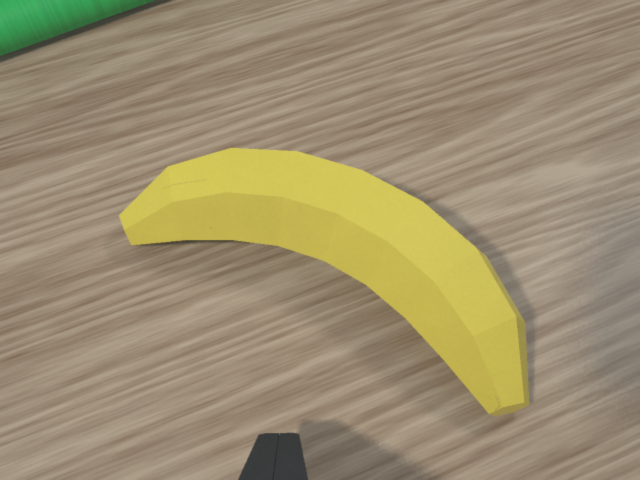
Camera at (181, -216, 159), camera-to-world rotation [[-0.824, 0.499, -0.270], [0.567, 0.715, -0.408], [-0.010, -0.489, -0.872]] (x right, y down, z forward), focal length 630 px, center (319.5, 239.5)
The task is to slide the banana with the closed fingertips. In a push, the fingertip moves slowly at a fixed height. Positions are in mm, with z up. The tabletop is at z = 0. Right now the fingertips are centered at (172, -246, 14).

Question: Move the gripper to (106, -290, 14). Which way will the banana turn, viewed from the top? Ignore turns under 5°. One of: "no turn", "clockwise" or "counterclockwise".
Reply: counterclockwise
